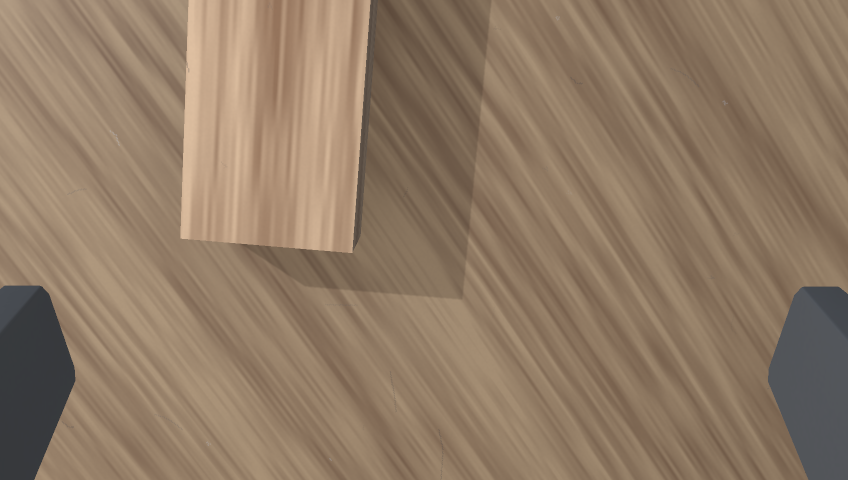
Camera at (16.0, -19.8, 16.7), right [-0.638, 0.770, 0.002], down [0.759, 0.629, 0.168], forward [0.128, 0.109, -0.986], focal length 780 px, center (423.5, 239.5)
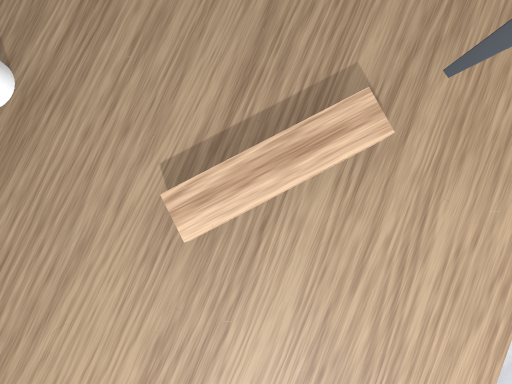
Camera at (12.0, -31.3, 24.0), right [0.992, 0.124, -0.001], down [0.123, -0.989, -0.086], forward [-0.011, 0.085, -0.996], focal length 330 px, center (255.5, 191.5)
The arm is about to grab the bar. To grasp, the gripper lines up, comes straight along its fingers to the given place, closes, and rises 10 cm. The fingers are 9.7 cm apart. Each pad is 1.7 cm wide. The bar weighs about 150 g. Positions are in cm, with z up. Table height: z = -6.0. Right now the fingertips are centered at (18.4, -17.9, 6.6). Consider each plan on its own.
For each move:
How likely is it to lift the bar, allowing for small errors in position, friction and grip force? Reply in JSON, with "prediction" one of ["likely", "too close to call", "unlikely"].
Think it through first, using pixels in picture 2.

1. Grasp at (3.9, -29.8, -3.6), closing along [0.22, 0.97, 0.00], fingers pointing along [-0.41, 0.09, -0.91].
Open fingertips: (141, 246) and (183, 138)
Their height above the table: 2.4 cm
Way in: clear.
The fingers overlap it by 0.8 cm from their tips.
They meet a corner or a slope.
That's too steep for friction to hold.
Answer: {"prediction": "unlikely"}

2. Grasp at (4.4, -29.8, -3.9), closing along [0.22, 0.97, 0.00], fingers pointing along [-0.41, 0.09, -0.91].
Open fingertips: (149, 246) and (190, 140)
Their height above the table: 2.1 cm
Way in: clear.
The fingers overlap it by 1.2 cm from their tips.
They meet a corner or a slope.
That's too steep for friction to hold.
Answer: {"prediction": "unlikely"}

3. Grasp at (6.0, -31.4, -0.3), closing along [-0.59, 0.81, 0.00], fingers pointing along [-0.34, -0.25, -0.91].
Open fingertips: (145, 156) and (207, 271)
Their height above the table: 5.7 cm
Way in: clear.
Between the pads: nothing. They close 2.8 cm short of it.
Answer: {"prediction": "unlikely"}

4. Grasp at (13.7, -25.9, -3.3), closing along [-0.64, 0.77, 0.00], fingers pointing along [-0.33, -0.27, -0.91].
Open fingertips: (254, 112) and (316, 208)
Their height above the table: 2.7 cm
Way in: clear.
The fingers overlap it by 0.5 cm from their tips.
Width at the pads: 4.5 cm
Once gripped, the pads press on it about 10° from head-on.
Weight: about 150 g
Center of mass: (277, 165)
The pads can hold that.
Answer: {"prediction": "likely"}

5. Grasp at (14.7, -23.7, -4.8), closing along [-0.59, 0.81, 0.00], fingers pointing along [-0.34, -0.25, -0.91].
Open fingertips: (270, 92) and (324, 186)
Their height above the table: 1.2 cm
Way in: clear.
The fingers overlap it by 2.1 cm from their tips.
Width at the pads: 4.5 cm
Once gripped, the pads press on it head-on.
Weight: about 150 g
Center of mass: (277, 165)
The pads can hold that.
Answer: {"prediction": "likely"}

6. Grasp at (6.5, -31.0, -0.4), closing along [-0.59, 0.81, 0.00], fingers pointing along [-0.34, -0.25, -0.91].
Open fingertips: (152, 151) and (213, 266)
Their height above the table: 5.6 cm
Way in: clear.
Between the pads: nothing. They close 2.8 cm short of it.
Answer: {"prediction": "unlikely"}
